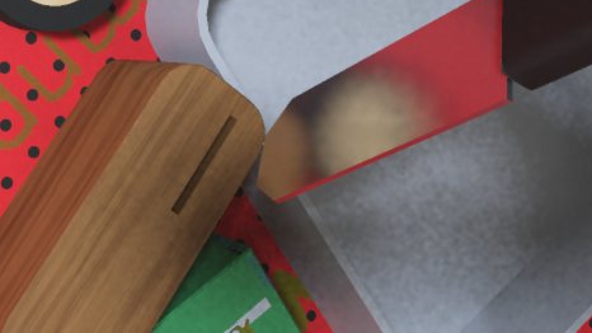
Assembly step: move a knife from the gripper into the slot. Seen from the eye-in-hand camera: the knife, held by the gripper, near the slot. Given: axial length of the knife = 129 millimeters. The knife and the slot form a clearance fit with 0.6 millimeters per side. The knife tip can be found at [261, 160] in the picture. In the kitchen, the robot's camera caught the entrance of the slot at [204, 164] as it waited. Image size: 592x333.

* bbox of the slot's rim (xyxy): [170, 114, 237, 215]
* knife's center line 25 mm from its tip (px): [340, 122]
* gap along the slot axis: 20.3 mm
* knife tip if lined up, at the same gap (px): [247, 176]
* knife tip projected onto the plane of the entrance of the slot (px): [218, 150]
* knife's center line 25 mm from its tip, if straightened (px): [327, 176]
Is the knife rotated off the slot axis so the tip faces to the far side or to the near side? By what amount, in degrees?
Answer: near side, 5 deg
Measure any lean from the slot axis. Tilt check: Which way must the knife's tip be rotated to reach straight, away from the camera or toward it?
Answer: The tip must be rotated 5° away from the camera.
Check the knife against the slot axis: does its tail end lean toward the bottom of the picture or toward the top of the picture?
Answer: up
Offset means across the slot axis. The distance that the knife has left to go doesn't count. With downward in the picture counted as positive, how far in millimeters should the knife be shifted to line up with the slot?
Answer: +4.0 mm
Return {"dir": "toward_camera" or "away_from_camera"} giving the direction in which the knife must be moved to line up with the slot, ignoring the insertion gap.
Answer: {"dir": "toward_camera"}
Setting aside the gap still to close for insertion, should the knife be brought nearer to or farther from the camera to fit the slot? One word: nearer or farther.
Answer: nearer
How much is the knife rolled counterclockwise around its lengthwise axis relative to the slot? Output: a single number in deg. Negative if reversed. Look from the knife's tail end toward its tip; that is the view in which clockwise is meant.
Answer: 6
